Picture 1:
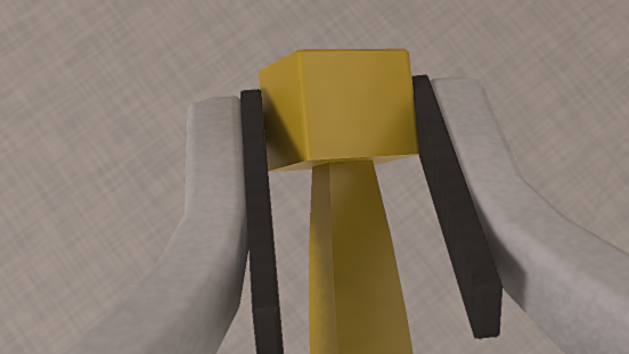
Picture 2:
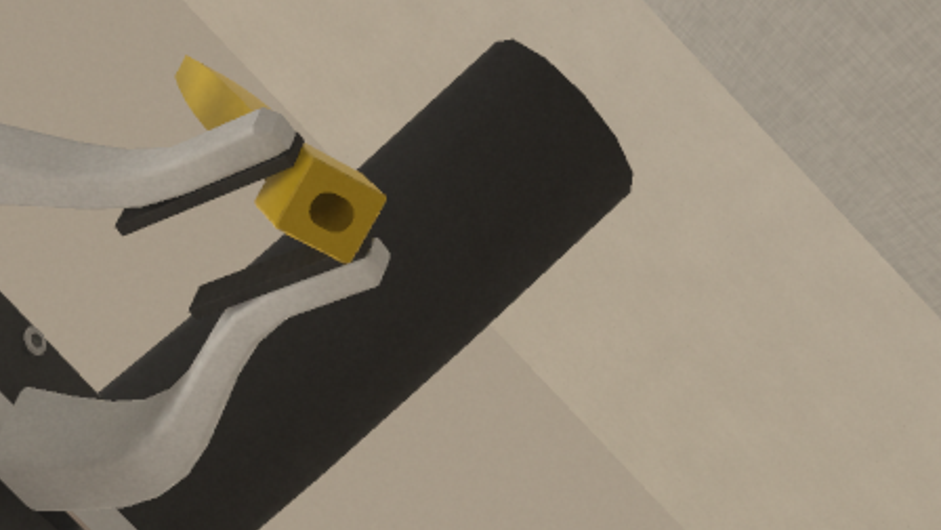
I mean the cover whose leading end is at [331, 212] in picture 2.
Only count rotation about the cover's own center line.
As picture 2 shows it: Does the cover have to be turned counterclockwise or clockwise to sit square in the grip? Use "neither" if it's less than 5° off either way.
clockwise

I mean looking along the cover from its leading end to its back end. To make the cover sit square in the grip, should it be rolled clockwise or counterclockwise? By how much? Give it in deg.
clockwise, 22°

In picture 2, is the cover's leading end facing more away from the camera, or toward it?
toward
